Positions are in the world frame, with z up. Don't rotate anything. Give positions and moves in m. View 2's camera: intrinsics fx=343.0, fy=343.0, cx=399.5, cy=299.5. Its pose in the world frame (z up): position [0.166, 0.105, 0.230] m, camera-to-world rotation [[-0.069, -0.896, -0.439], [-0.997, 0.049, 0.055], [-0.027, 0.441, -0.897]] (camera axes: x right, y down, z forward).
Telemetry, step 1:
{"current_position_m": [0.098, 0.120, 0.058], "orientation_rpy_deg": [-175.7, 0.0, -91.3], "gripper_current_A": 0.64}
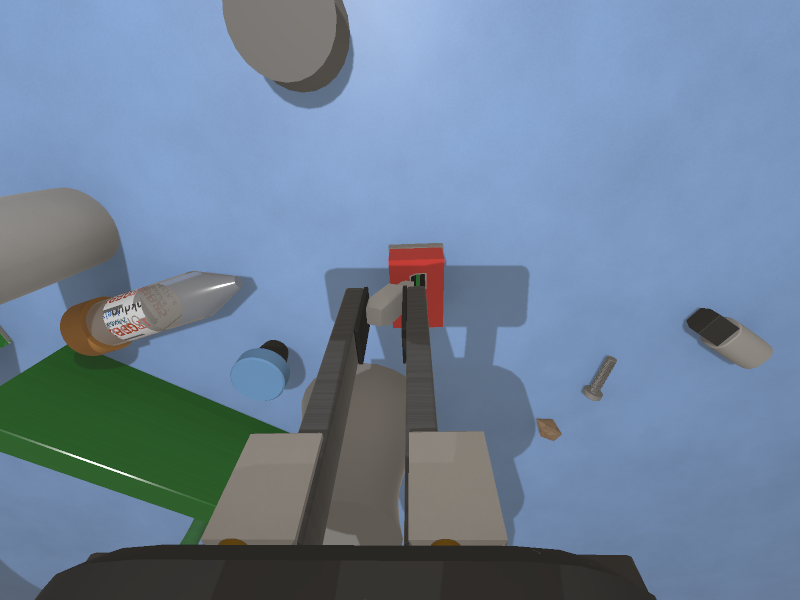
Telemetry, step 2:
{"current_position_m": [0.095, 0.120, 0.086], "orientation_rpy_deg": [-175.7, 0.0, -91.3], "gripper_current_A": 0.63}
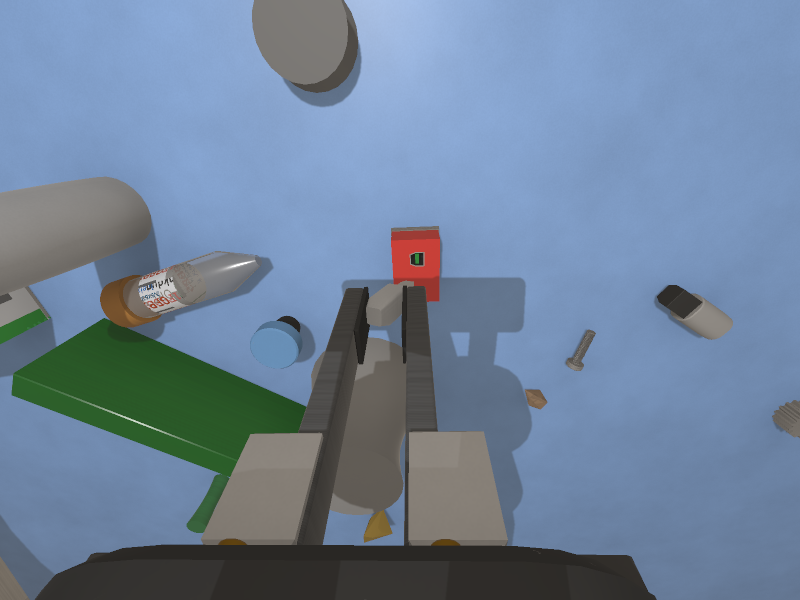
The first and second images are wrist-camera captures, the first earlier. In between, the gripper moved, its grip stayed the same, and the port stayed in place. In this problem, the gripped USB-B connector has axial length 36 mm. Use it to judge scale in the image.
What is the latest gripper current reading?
0.63 A

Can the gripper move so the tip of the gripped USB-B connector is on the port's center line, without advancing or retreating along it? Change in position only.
[0.000, -0.006, 0.000]

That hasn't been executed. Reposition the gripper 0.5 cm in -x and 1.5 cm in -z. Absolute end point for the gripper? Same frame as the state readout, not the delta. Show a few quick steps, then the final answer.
Now at [0.095, 0.120, 0.086]
Move by [-0.005, 0.000, -0.015]
x: 0.095 - 0.005 = 0.090
y: 0.120 + 0.000 = 0.120
z: 0.086 - 0.015 = 0.071
=> [0.090, 0.120, 0.071]
